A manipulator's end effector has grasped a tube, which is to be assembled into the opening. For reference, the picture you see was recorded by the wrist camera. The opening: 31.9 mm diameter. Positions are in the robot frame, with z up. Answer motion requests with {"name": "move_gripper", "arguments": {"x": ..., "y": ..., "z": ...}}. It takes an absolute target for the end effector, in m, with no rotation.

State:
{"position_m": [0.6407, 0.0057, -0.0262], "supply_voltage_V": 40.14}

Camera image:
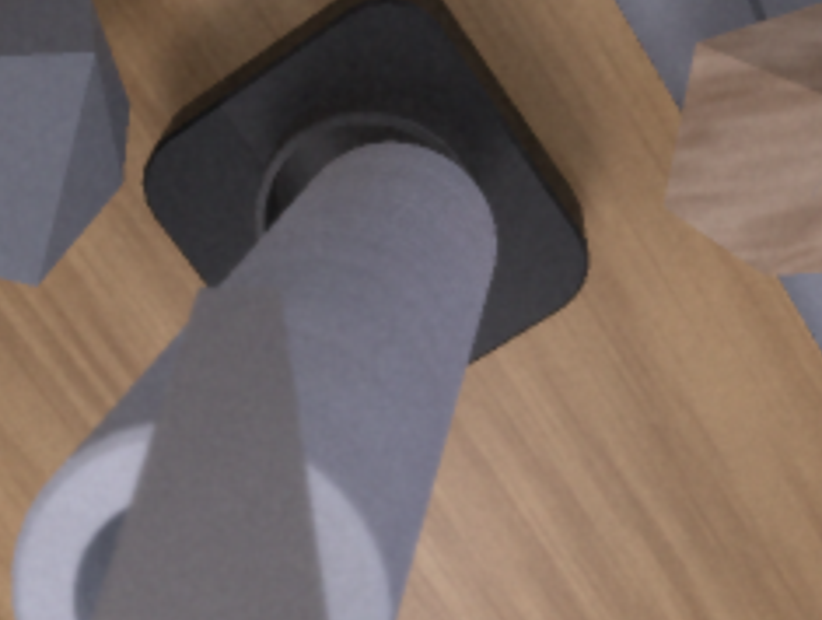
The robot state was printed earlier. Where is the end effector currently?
[0.6407, 0.0057, -0.0262]
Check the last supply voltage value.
40.14 V
